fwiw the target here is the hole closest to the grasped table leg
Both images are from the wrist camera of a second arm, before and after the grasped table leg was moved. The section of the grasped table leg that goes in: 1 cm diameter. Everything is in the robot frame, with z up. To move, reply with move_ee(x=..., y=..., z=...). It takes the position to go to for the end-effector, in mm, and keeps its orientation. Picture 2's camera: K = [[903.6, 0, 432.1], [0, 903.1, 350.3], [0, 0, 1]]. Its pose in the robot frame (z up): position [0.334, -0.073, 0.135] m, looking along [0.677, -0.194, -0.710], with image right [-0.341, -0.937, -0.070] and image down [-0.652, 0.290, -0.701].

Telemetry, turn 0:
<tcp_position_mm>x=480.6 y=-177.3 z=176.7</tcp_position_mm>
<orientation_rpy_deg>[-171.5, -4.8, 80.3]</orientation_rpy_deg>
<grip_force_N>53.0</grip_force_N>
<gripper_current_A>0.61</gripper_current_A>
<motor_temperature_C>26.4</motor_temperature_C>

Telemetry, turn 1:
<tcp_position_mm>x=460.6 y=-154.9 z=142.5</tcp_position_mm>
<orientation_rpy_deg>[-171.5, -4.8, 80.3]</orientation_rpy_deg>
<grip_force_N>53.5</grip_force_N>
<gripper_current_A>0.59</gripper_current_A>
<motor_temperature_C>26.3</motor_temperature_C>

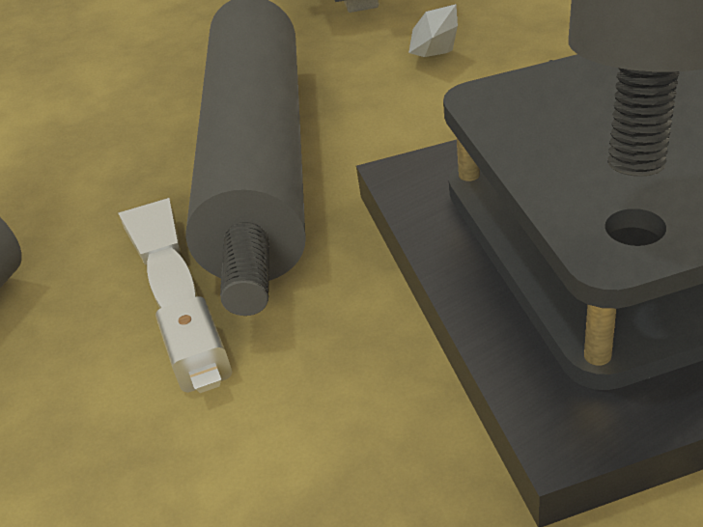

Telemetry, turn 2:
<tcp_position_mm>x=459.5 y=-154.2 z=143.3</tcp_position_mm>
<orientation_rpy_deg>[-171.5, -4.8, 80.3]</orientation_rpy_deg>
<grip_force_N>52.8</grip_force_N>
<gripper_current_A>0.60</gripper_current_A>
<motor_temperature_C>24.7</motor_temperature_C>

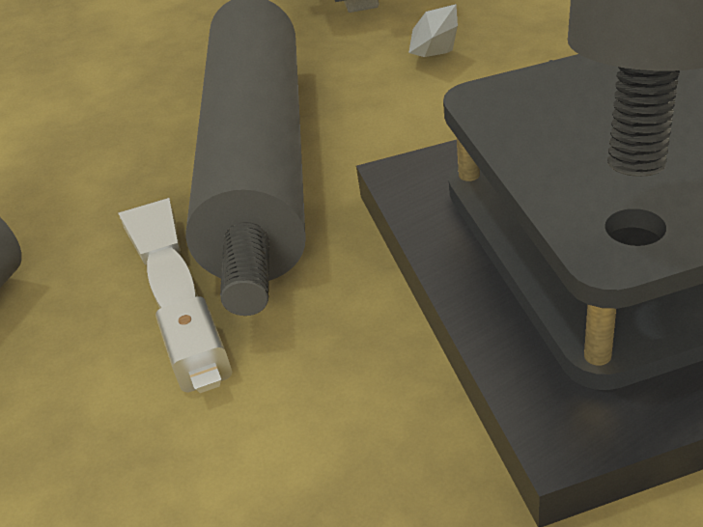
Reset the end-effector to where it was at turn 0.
move_ee(x=480.6, y=-177.3, z=176.7)

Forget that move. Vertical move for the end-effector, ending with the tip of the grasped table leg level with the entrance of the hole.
move_ee(x=459.5, y=-154.2, z=131.0)

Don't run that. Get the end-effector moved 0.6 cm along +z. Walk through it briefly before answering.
Now at x=459.5 y=-154.2 z=143.3
Move by x=0.0 y=0.0 z=6.0
x: 459.5 + 0.0 = 459.5
y: -154.2 + 0.0 = -154.2
z: 143.3 + 6.0 = 149.3
Final answer: move_ee(x=459.5, y=-154.2, z=149.3)
